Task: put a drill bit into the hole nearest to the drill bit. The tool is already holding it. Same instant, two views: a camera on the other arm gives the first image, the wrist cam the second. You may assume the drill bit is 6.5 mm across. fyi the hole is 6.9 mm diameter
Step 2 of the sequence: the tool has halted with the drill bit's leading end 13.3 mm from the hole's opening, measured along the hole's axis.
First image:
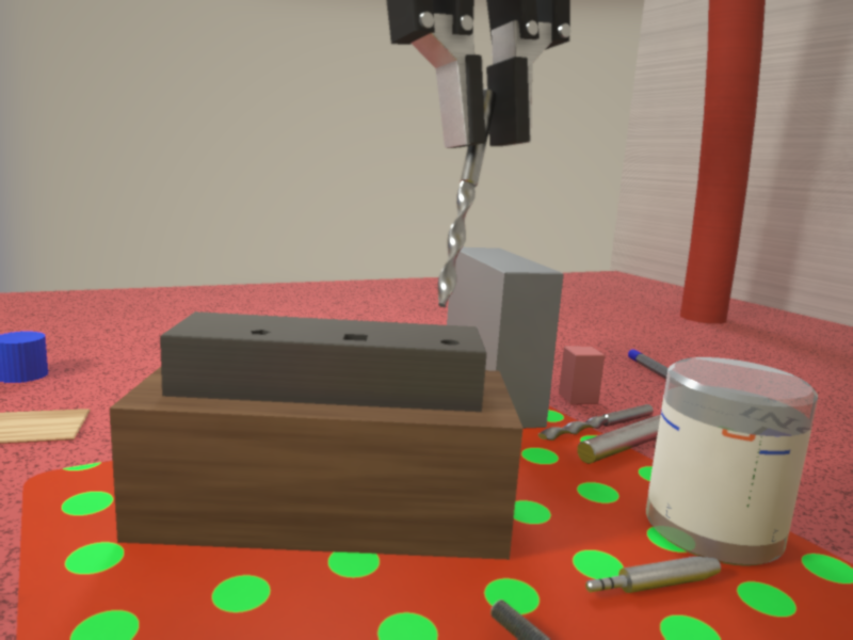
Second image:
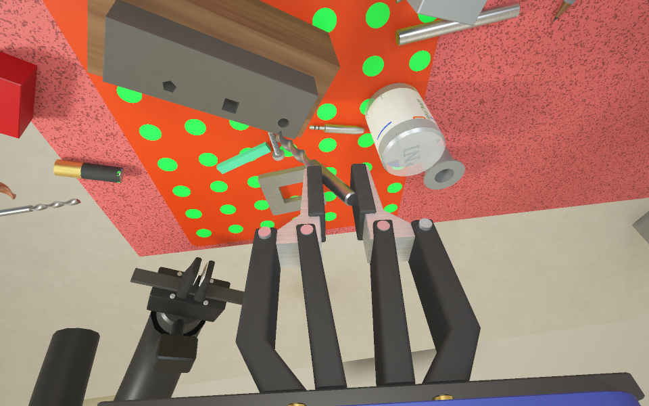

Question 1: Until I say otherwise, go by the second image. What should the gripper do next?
Swing the drill bit's back end 20° to the left and 18° away from the viewer, pivoting on its leading end. Move the drill bit 4 mm to the right and 1 mm away from the viewer. Then guide it straight in.
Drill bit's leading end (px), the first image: (442, 305)
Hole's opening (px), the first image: (449, 342)
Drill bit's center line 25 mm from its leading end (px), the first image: (456, 238)
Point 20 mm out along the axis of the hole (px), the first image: (453, 286)
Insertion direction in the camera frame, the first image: [-0.06, 0.97, 0.24]
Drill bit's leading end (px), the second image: (278, 136)
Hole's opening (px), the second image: (283, 123)
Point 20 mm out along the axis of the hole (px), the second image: (285, 144)
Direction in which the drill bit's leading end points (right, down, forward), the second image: [-0.45, -0.46, 0.77]
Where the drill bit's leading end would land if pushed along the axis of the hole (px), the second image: (277, 122)
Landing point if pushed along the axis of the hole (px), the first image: (439, 342)
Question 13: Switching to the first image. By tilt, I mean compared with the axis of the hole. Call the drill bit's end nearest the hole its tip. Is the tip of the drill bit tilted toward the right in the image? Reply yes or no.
no
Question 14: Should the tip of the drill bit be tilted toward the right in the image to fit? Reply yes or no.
yes
